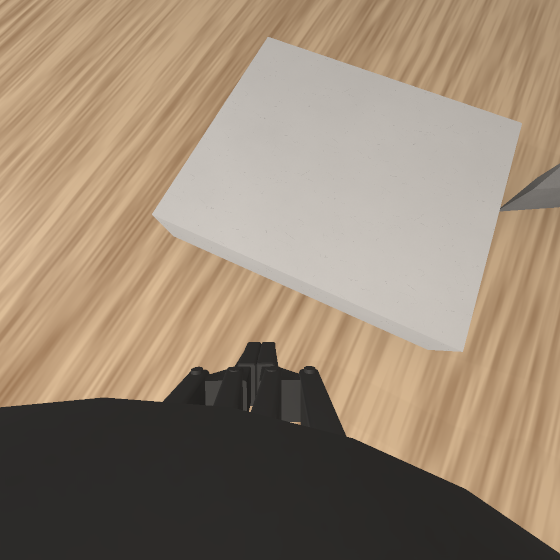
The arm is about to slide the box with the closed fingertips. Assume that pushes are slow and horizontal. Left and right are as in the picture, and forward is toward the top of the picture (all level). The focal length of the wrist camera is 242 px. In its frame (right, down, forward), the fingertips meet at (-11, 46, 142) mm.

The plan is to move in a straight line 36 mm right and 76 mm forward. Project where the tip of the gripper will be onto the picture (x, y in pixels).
(318, 237)

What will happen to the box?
It slides along with almost no turn.
